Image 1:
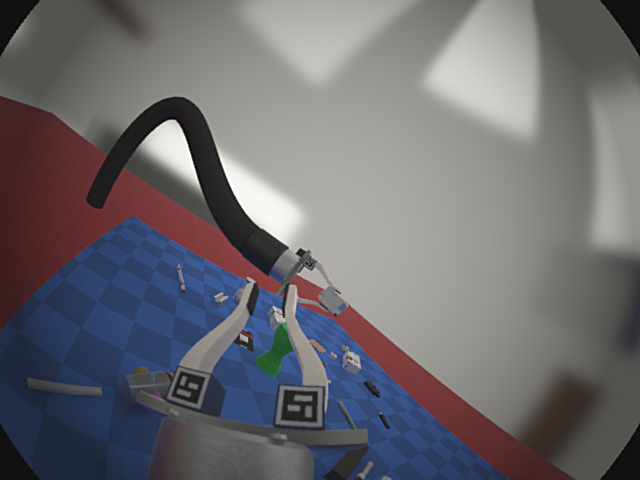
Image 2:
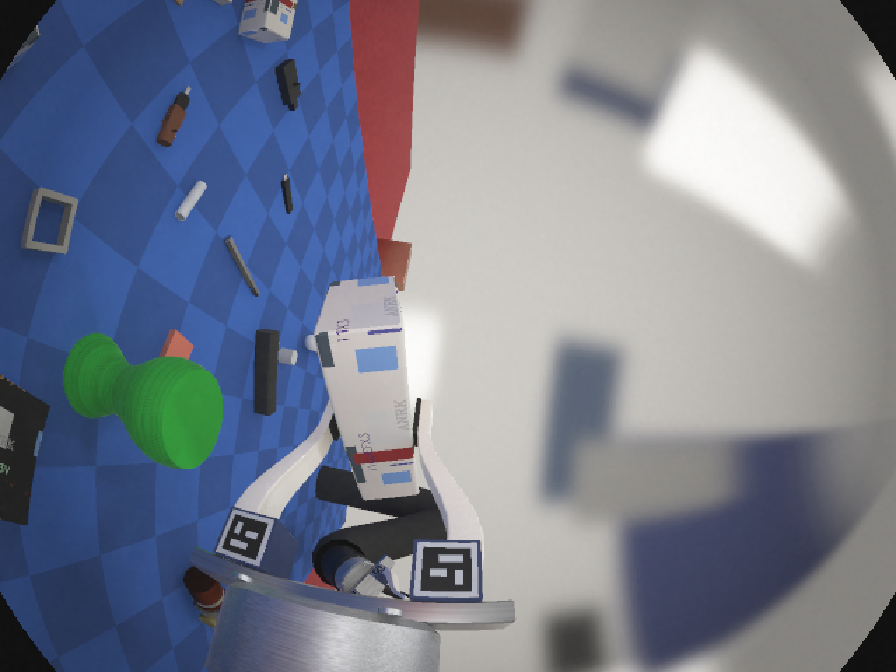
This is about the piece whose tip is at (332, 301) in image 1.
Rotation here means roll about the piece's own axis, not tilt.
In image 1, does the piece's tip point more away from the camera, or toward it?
toward
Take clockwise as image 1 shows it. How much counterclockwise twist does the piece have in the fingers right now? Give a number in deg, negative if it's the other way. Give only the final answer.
-13
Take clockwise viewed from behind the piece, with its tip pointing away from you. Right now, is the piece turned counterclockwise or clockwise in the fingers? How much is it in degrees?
13 degrees counterclockwise
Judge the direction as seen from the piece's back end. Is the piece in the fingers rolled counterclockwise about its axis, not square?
yes
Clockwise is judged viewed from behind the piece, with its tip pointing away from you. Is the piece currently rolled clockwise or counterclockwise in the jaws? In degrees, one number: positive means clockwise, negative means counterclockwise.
-13
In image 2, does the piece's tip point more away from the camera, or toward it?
away
